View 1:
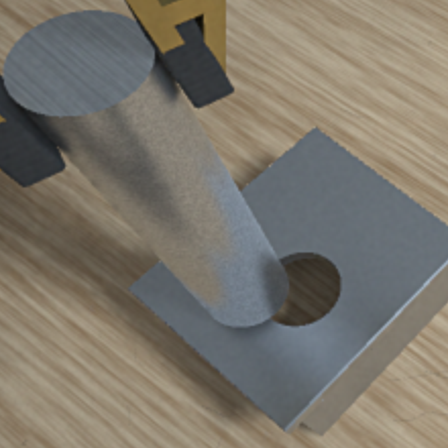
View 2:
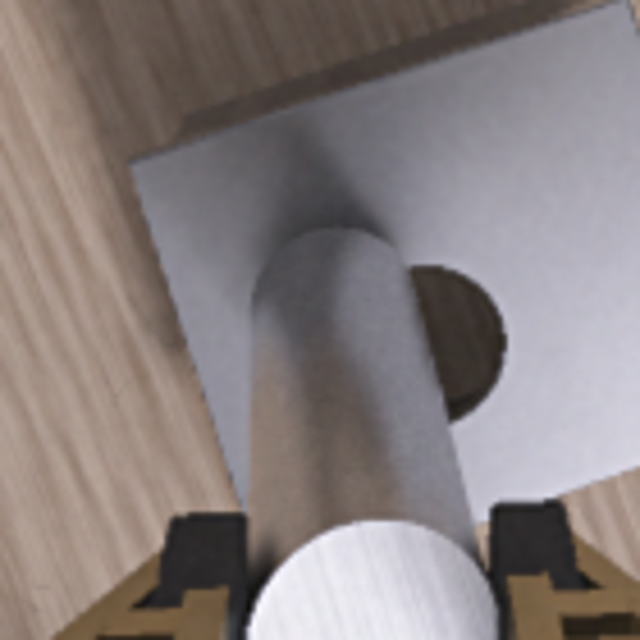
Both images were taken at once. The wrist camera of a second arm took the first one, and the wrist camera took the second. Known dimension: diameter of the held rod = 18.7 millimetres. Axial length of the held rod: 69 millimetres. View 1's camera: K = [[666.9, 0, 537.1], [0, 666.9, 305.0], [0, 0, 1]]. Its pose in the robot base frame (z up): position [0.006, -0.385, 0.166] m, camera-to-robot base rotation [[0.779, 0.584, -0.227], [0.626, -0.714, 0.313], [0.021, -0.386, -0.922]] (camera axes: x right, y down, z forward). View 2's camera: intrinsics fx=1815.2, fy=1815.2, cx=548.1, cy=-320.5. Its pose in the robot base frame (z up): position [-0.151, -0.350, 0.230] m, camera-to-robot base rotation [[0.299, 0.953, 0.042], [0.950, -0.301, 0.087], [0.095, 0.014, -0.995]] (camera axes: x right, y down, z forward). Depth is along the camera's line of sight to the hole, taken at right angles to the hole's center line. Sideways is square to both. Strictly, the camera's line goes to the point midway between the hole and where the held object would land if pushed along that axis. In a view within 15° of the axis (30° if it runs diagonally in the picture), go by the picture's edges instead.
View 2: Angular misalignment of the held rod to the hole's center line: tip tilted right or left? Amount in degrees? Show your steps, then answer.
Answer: Tip at (333, 310)
50 mm back along its center line: (359, 522)
If it were straight, that would be at (320, 523)
The difference has a component of 38.8 px right
At about 11.92 px/mm, that's 38.8 / 11.92 = 3.3 mm
Its tail end leans asin(3.3 / 50) = 4° that way, so its tip points left
Final answer: left, 4°
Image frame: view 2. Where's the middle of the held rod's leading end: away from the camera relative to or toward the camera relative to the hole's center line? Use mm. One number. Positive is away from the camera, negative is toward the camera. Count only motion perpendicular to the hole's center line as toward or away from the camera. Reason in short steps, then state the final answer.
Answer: View 2: tip at (333, 310), hole at (424, 347)
View 1: tip at (246, 289), hole at (300, 288)
Let g be the gap along the axis, d the offset away from view 2's camera, and s the offset to the right in view 2
s ≈ -10.1 mm
In view 2 it looks -4.9 mm out along the axis: 0.36 g + 0.93 d + 0.06 s = -4.9
In view 1 it looks 6.4 mm out along the axis: 0.5 g - 0.86 d - 0.08 s = 6.4
Solving: g = 1.9 mm, d = -5.4 mm
Final answer: -5.4
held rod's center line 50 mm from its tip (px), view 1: (146, 151)
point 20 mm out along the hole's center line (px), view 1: (270, 248)
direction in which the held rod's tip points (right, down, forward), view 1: [-0.08, 0.42, 0.91]
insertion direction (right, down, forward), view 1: [-0.02, 0.39, 0.92]
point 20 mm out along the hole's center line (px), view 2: (429, 421)
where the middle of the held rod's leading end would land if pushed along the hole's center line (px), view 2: (334, 303)
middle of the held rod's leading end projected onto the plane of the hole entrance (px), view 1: (249, 292)
